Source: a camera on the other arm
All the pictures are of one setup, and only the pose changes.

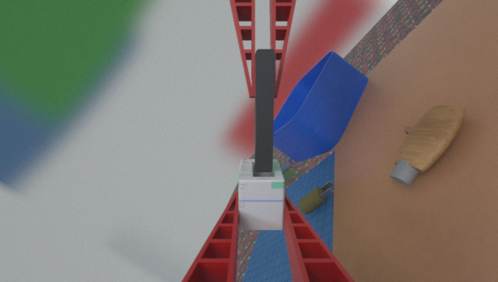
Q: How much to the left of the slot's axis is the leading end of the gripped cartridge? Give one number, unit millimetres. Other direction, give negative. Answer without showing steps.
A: 0.0
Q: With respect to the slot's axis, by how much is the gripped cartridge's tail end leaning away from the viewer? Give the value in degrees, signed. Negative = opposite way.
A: 0
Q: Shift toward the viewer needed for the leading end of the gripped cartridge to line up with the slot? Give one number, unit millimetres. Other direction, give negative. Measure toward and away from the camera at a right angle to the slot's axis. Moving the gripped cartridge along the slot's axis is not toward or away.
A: 0.0
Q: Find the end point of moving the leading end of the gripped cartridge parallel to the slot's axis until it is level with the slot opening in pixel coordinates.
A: (262, 168)
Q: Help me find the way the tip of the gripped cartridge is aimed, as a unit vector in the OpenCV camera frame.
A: [0.00, 0.97, 0.22]

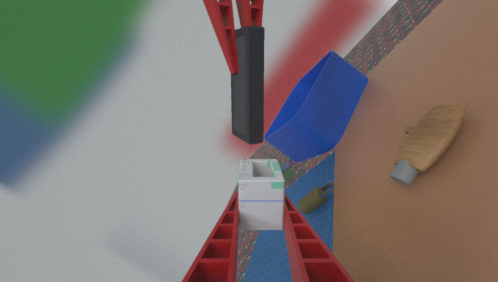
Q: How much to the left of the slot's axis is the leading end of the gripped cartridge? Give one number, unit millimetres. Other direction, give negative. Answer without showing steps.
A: 10.2
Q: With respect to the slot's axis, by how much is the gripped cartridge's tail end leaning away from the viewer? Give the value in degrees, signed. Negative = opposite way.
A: -3
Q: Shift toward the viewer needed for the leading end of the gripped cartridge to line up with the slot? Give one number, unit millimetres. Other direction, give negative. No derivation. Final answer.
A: 12.8
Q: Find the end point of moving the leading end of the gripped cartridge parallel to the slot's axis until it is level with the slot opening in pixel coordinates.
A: (246, 161)
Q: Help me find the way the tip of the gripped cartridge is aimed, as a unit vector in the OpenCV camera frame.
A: [0.01, 0.96, 0.27]

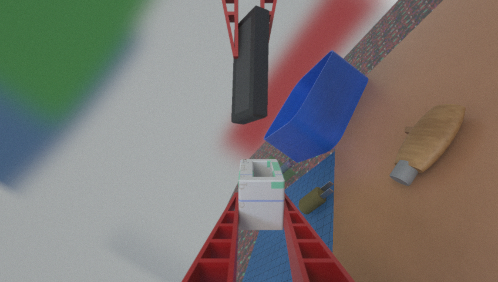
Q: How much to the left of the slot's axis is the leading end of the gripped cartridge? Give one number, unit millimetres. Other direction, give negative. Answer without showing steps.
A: 9.1
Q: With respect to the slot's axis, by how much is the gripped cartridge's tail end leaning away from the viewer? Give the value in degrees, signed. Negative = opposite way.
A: 20
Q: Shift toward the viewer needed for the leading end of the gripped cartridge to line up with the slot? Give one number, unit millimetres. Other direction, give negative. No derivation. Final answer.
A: 3.4
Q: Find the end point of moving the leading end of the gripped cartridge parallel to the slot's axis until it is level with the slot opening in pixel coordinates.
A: (248, 166)
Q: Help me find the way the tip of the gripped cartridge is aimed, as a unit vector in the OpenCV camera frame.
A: [-0.03, 0.99, -0.13]

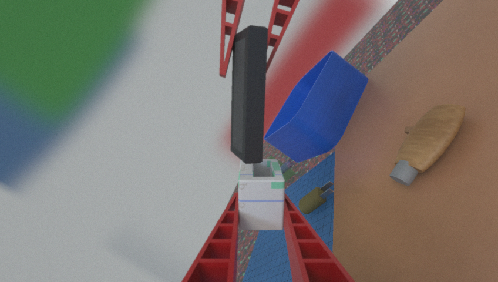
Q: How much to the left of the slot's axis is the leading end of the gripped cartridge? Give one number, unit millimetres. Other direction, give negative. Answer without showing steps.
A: 10.4
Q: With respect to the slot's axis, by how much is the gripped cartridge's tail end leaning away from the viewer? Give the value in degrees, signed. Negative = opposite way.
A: 2
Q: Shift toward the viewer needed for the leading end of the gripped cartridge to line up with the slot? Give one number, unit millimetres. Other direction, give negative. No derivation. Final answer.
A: -14.2
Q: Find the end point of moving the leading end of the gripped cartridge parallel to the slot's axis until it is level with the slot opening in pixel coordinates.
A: (245, 175)
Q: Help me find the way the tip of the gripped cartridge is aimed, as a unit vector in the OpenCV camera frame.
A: [-0.03, 0.98, 0.19]

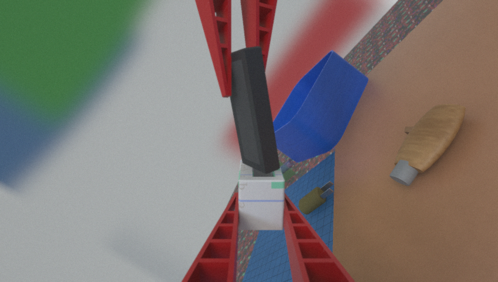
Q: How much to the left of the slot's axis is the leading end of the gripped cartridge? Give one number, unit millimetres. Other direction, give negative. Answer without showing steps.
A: 1.4
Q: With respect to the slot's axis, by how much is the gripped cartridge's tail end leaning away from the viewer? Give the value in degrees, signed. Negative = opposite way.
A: -2
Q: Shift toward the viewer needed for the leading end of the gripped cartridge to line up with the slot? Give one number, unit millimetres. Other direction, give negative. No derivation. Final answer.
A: -5.4
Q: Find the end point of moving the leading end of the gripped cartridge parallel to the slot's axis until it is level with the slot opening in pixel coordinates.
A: (260, 170)
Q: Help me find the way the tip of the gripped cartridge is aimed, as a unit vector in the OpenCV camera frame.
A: [0.17, 0.95, 0.25]
